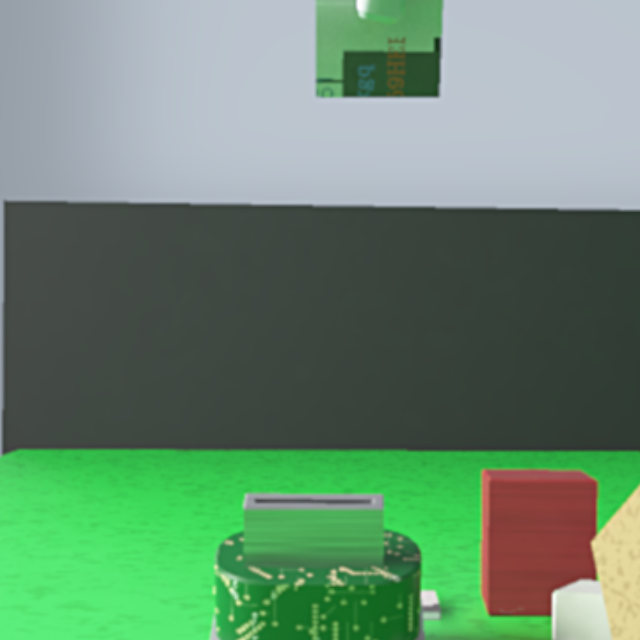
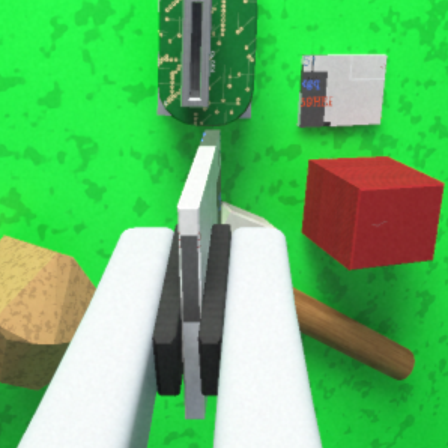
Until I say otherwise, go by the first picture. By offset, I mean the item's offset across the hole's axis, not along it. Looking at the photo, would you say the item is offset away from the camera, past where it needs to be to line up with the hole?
Yes
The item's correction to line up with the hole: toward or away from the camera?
Toward
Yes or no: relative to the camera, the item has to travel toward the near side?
Yes
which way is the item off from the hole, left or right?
right
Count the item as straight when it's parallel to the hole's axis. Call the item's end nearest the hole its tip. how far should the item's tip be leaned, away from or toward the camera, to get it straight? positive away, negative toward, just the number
-6°
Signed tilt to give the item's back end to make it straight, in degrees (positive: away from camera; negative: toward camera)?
+6°
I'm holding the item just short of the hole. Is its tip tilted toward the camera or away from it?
Away from the camera.
